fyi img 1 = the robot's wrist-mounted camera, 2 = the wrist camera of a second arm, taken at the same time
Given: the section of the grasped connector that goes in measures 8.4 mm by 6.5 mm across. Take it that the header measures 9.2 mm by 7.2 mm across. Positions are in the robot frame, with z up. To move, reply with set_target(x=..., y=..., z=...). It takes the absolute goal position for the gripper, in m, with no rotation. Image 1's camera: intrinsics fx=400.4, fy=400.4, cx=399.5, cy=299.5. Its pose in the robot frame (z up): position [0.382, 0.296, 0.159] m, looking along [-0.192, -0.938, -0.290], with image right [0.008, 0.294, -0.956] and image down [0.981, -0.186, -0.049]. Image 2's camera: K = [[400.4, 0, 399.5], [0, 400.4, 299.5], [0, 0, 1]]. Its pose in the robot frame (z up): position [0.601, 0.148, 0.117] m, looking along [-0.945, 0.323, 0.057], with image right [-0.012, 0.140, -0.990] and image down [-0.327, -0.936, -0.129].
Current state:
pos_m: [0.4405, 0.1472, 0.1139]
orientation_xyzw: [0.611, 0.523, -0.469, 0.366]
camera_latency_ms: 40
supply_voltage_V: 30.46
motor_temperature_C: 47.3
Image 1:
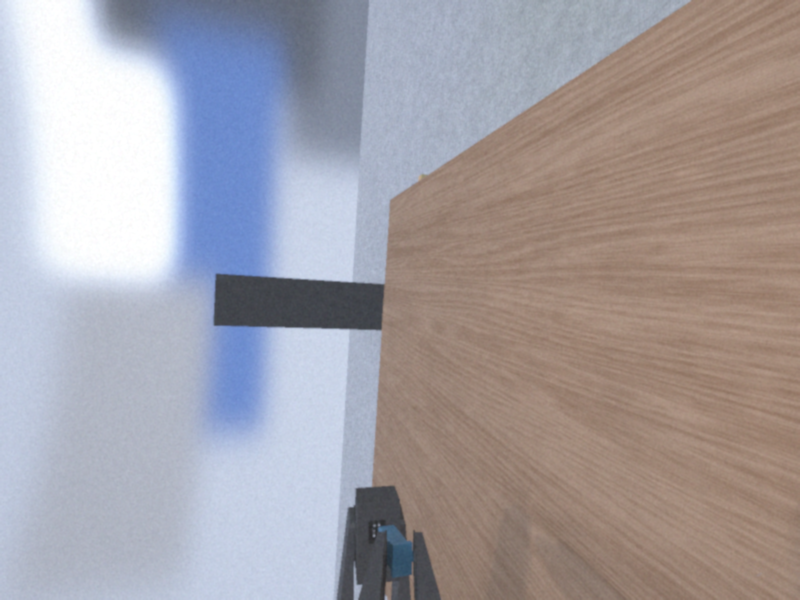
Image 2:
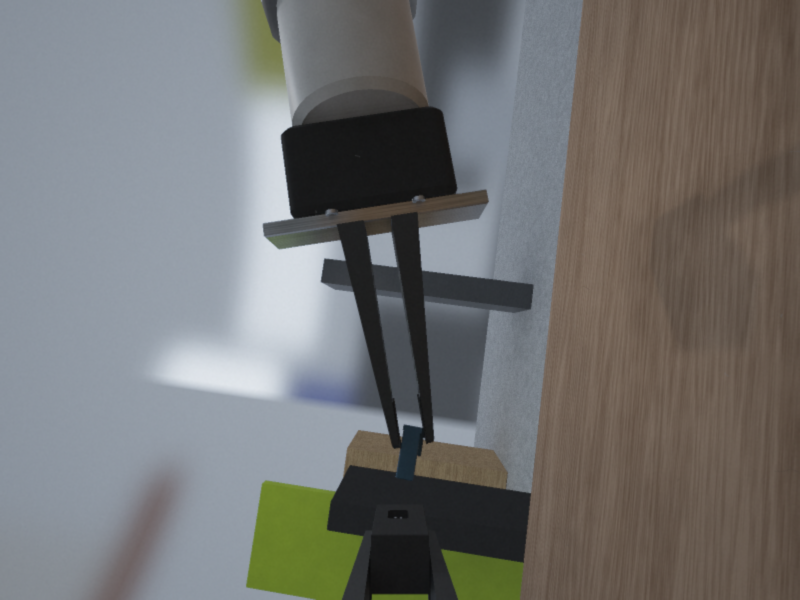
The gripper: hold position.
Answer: set_target(x=0.4405, y=0.1472, z=0.1139)
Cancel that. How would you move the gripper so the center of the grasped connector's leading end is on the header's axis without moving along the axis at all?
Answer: set_target(x=0.4436, y=0.1465, z=0.1161)
